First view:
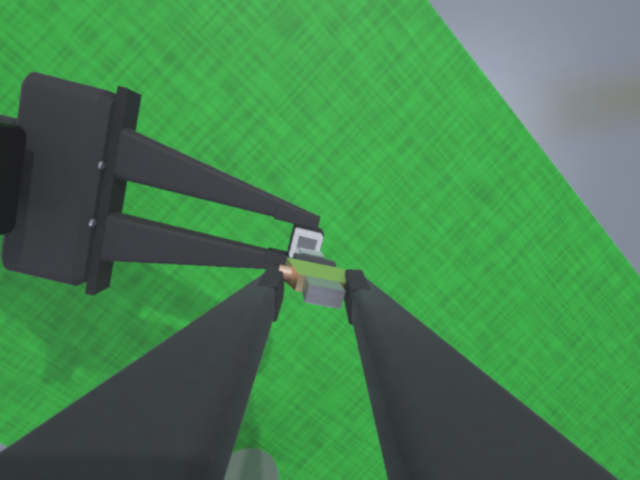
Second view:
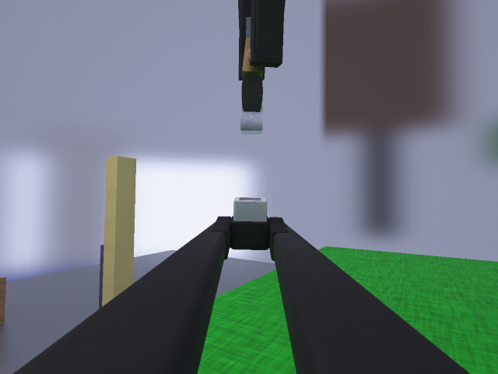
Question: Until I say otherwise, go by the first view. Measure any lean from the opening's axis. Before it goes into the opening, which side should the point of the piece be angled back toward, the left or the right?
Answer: It should be angled back toward the right.
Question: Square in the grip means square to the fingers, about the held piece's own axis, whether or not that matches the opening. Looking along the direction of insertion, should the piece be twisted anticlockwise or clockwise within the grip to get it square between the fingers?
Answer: anticlockwise
